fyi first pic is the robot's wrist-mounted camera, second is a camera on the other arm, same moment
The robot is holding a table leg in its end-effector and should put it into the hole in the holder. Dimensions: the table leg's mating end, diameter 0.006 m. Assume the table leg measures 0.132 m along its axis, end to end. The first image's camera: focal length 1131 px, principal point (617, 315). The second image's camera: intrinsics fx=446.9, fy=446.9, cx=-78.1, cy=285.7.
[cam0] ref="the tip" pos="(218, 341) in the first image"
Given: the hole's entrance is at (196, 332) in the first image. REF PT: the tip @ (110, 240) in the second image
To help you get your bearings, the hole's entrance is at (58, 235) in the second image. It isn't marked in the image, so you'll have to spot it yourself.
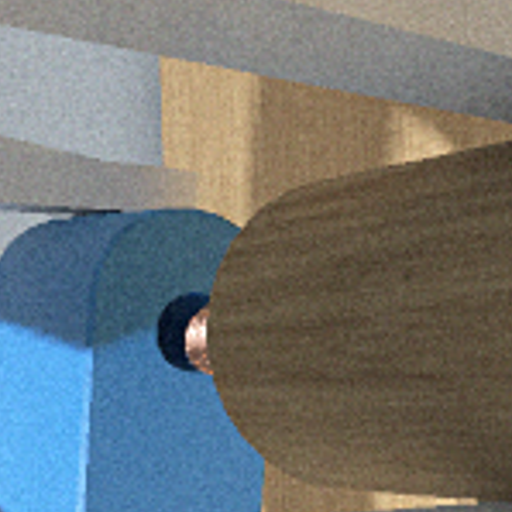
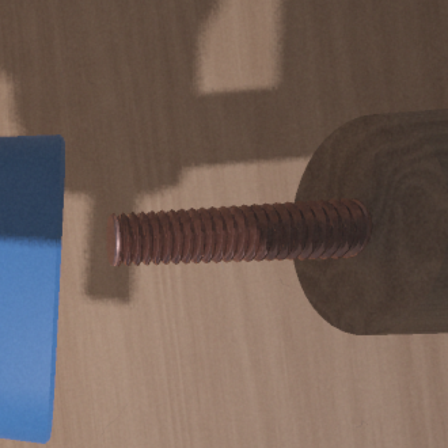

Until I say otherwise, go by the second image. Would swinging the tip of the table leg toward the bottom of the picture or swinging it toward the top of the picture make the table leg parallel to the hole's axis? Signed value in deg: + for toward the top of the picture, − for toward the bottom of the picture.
4
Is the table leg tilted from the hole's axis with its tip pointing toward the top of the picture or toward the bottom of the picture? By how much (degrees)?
Down, 4°
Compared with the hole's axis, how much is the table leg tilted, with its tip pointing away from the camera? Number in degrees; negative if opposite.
-1
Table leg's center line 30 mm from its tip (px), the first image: (421, 329)
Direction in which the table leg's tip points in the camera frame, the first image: [-0.68, 0.04, 0.73]
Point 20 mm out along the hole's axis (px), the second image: (261, 239)
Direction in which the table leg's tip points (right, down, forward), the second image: [-0.97, 0.03, 0.23]
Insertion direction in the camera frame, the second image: [-0.97, -0.05, 0.25]
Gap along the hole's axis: 5.5 mm
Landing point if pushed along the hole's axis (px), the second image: (58, 239)
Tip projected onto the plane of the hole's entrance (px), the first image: (192, 338)
